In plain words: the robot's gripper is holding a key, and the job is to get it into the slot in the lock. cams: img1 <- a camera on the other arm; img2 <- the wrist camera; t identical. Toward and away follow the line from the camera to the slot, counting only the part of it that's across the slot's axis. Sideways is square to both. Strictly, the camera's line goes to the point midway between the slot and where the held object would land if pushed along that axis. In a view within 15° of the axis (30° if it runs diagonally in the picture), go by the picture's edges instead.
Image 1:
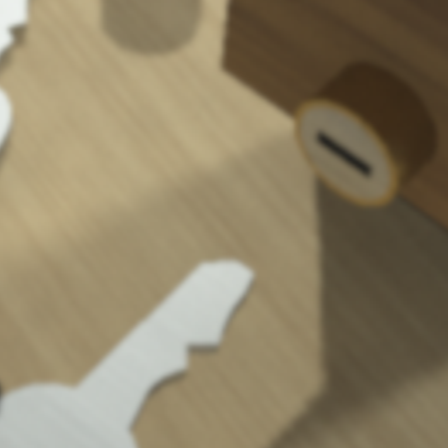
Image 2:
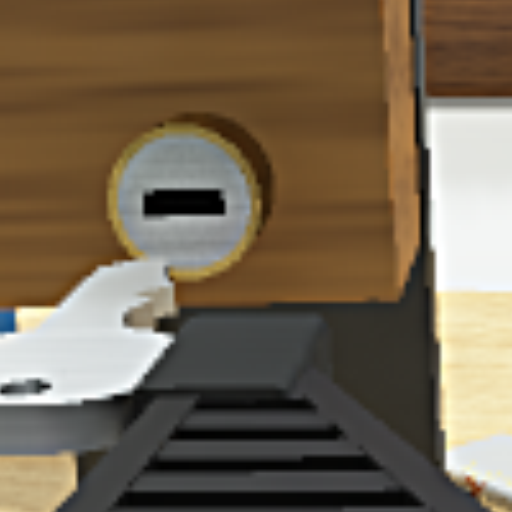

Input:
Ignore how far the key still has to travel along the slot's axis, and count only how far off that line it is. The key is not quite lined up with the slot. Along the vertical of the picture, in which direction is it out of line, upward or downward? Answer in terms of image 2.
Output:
Downward

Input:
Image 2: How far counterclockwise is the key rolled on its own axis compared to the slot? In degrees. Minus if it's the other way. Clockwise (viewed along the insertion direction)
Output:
0

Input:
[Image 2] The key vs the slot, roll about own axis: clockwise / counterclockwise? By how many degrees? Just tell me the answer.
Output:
0°

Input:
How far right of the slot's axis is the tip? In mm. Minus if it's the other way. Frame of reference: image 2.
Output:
1.8

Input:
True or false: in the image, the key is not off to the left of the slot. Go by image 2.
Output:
True

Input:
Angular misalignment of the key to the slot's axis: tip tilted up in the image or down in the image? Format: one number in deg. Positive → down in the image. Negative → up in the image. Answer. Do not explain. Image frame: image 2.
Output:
1
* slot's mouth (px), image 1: (344, 154)
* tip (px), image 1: (244, 273)
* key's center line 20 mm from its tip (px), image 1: (142, 375)
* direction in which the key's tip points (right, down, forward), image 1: [0.65, -0.61, 0.45]
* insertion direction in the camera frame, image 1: [0.68, -0.60, 0.43]
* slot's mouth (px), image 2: (183, 202)
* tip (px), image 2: (152, 272)
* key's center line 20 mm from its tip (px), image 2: (103, 327)
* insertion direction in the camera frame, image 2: [-0.01, -0.18, 0.98]
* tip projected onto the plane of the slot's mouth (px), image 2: (200, 223)
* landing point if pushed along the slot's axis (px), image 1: (352, 172)

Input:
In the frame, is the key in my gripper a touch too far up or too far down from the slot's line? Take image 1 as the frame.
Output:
down
